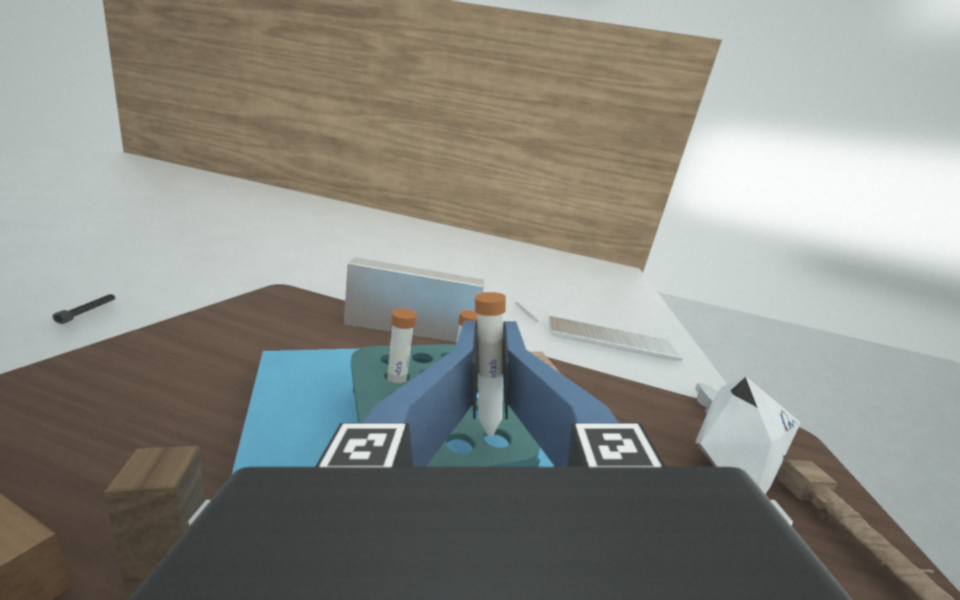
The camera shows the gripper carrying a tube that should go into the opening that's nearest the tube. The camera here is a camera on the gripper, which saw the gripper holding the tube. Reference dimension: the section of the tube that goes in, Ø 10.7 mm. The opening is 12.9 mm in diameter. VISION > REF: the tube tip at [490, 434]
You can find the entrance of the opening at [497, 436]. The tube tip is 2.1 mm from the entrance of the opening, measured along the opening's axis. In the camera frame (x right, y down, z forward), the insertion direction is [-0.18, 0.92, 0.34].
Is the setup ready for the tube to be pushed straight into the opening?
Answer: No. Tilt the tube's rear end 10° right, pivoting on its lower end. Shift the tube 3.5 mm right and 2.3 mm farther from the camera. Then slide it straight in.
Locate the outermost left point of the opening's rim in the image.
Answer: [484, 433]
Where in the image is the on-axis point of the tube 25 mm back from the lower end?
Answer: [490, 388]
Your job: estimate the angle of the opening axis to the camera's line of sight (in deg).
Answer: 51
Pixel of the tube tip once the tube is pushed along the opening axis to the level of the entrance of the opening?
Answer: [489, 437]
